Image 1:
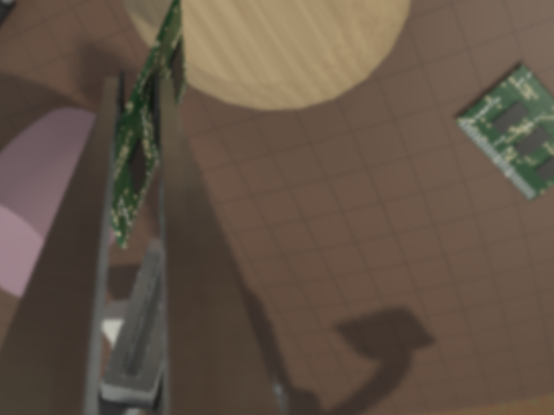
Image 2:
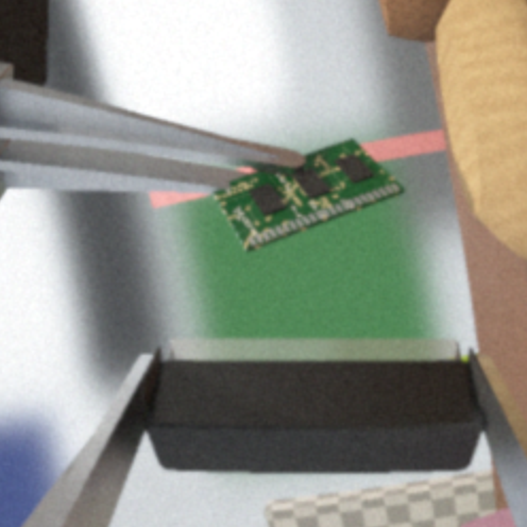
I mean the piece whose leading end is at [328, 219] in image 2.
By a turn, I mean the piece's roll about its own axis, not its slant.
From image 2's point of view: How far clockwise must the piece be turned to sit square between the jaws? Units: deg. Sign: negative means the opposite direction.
18.4
